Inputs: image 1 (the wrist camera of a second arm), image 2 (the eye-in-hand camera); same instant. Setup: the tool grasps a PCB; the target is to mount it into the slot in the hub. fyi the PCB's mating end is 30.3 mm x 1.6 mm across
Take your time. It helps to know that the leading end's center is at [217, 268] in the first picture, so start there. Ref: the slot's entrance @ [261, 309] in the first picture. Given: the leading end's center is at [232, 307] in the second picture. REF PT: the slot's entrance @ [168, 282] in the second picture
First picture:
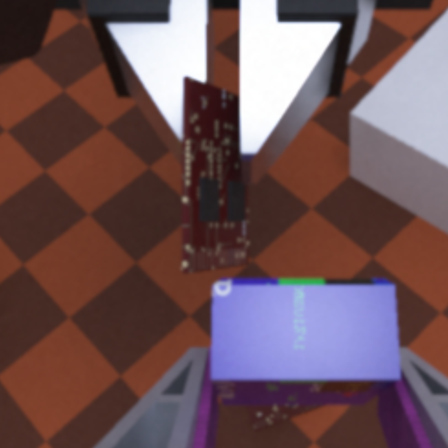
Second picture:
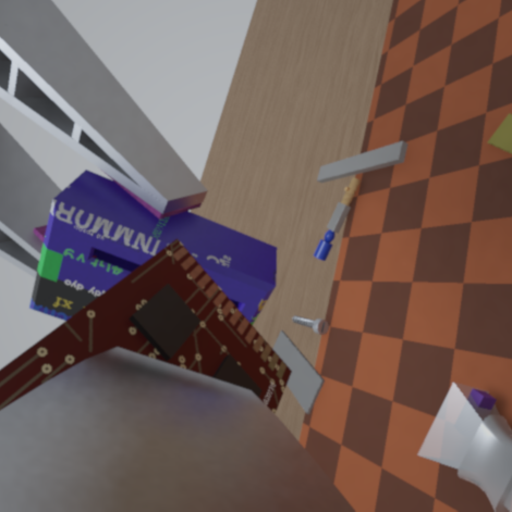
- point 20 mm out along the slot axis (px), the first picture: [261, 211]
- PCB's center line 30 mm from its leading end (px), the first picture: [217, 127]
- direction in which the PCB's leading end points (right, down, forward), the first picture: [0.00, 1.00, -0.06]
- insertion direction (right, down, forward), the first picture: [0.00, 0.93, -0.36]
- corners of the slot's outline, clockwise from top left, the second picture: [93, 249], [242, 305], [237, 313], [90, 258]
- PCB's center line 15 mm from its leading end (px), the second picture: [191, 362]
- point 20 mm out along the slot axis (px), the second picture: [138, 359]
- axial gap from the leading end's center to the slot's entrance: 11 mm
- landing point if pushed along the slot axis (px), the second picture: [238, 269]
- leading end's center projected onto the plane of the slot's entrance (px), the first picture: [216, 321]

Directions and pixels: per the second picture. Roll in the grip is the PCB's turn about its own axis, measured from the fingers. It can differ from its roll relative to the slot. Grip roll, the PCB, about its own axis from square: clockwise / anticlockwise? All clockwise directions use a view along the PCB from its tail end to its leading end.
clockwise

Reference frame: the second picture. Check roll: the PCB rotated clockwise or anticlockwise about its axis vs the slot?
clockwise

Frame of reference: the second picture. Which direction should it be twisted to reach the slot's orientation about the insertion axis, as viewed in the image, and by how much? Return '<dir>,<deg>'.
counterclockwise,21

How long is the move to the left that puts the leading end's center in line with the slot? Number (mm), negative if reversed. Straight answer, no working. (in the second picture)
13

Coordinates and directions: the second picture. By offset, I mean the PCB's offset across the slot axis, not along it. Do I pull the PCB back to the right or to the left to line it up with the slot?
left

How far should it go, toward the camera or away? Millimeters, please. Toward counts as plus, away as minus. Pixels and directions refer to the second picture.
-8 mm

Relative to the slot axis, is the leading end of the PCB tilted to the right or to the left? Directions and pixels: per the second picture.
right

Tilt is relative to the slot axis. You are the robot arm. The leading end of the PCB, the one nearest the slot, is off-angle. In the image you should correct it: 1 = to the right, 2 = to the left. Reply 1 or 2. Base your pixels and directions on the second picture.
2

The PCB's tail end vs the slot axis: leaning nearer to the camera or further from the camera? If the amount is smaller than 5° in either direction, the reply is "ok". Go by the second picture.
ok

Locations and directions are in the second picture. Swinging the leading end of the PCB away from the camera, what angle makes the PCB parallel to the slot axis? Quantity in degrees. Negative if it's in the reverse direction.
-3
